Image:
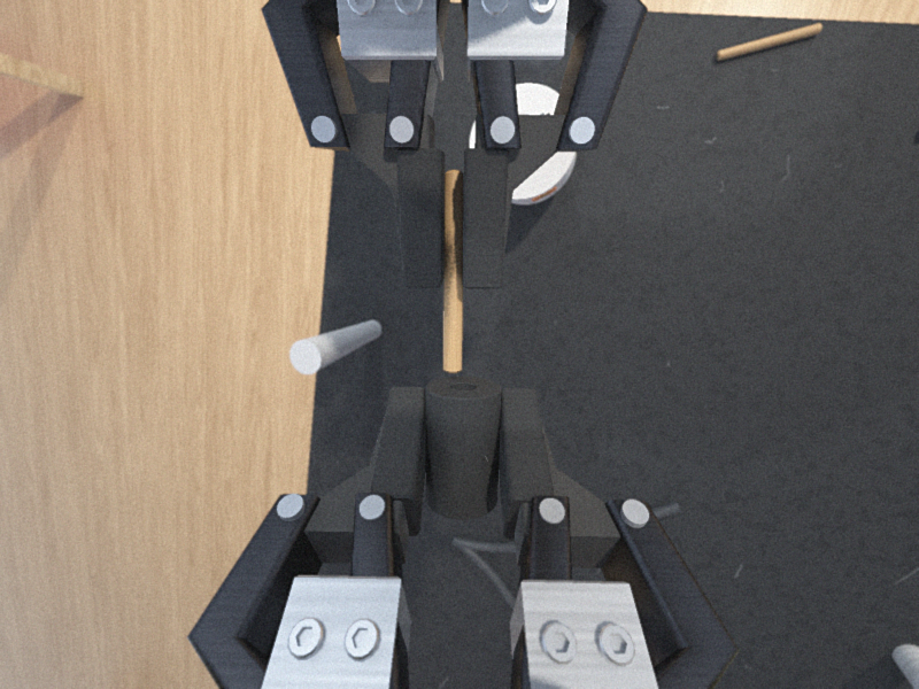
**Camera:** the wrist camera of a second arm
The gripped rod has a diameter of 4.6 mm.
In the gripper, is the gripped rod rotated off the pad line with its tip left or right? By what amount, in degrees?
0°
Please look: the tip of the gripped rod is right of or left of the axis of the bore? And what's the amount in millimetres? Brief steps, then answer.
Tip at [452, 371], bore at [463, 386]
Gap along the axis ≈ 2.0 mm
Pushed straight in, it lands at [452, 379]
Its miss has a component of 11.0 px left
Scale that way ≈ 4.05 px/mm
Offset = 11.0 / 4.05 = 2.7 mm
Final answer: 2.7 mm left
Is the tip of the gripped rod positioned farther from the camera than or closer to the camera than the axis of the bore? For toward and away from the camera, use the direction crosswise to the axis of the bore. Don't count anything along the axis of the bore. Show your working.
Tip at [452, 371], bore at [463, 386]
Gap along the axis ≈ 2.0 mm
Pushed straight in, it lands at [452, 379]
Its miss has a component of 6.8 px farther from the camera
Scale that way ≈ 1.15 px/mm
Offset = 6.8 / 1.15 = 5.9 mm
Final answer: Farther
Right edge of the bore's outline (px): [476, 386]
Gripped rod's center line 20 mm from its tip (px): [453, 292]
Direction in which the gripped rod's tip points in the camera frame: [-0.01, 0.99, 0.17]
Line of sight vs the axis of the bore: 73°
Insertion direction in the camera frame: [-0.01, 0.99, 0.17]
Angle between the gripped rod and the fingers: 13°
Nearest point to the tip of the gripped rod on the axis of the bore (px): [463, 378]
